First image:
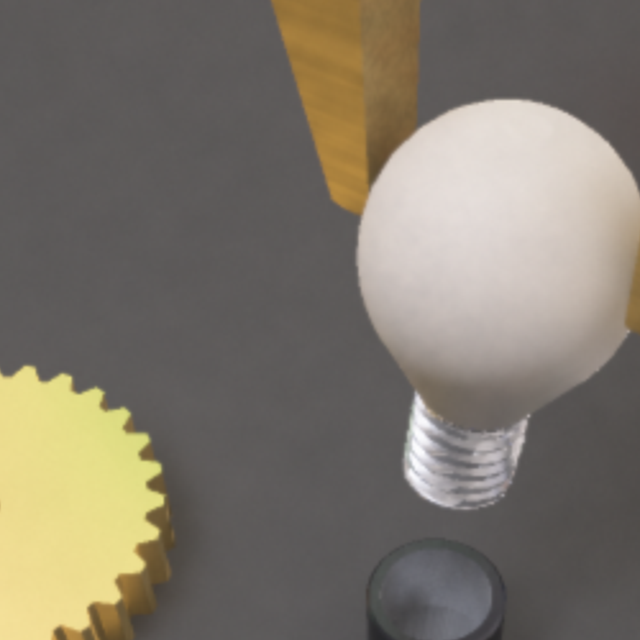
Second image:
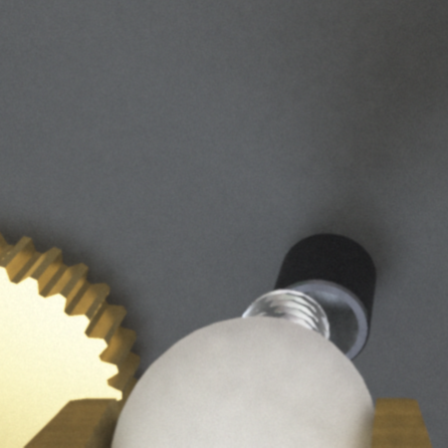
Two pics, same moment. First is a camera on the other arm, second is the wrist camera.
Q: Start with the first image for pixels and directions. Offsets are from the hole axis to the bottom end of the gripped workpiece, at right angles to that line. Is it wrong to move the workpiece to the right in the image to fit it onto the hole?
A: Yes
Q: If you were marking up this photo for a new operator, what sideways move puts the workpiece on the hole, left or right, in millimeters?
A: Left, 1.6 mm
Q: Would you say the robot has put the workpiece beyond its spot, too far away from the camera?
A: Yes
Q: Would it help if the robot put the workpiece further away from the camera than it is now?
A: No
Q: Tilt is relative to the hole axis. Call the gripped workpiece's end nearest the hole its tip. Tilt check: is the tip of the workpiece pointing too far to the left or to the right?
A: left
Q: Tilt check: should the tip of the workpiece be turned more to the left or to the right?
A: right
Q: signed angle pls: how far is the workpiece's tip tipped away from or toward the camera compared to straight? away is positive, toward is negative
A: -7.5°
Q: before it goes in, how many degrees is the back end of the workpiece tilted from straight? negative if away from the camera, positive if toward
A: -7.5°
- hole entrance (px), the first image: [436, 594]
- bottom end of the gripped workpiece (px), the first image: [457, 473]
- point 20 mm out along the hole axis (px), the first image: [441, 483]
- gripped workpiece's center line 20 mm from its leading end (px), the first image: [489, 323]
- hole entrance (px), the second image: [316, 327]
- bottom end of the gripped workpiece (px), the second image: [285, 329]
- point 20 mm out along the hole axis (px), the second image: [295, 423]
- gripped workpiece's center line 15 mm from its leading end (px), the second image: [268, 388]
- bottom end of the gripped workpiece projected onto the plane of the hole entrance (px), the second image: [299, 281]
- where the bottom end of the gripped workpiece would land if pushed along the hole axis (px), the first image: [453, 536]
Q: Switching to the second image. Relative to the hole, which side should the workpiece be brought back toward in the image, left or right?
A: Right
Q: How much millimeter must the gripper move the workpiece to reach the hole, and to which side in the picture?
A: 4.2 mm to the right
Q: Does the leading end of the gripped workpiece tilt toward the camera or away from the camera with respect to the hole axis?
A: away
